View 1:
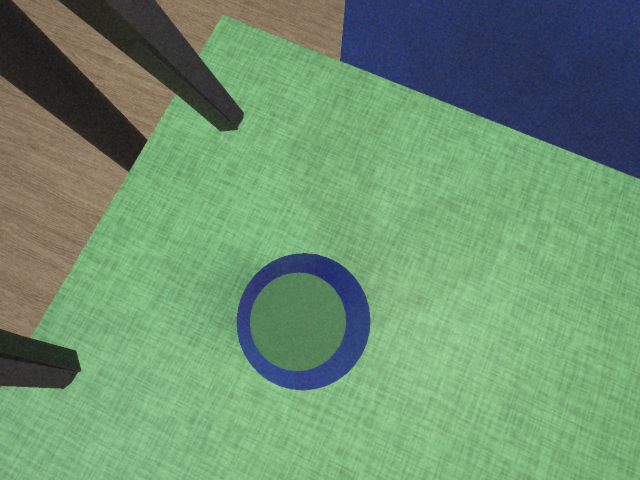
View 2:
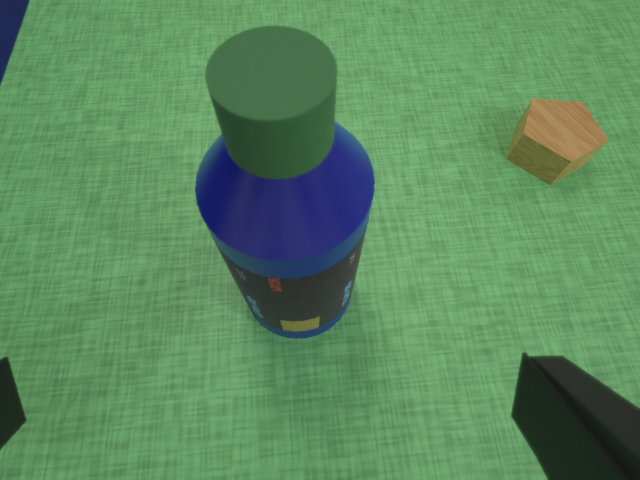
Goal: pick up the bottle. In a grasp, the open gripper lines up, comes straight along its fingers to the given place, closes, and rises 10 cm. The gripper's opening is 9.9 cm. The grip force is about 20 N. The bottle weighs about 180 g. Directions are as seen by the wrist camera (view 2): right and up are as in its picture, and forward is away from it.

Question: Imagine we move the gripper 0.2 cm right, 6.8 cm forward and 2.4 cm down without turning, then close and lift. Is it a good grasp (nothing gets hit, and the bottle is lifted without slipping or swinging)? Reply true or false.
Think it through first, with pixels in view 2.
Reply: Open fingertips: (161, 388) and (433, 386)
Their height above the table: 3.9 cm
Way in: clear.
Between the pads: nothing. They close 3.0 cm to the side of it.
Answer: false

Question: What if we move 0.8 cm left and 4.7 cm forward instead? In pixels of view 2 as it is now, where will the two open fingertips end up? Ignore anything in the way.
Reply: (103, 334) and (420, 332)

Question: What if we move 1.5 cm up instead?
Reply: (17, 311) and (515, 308)
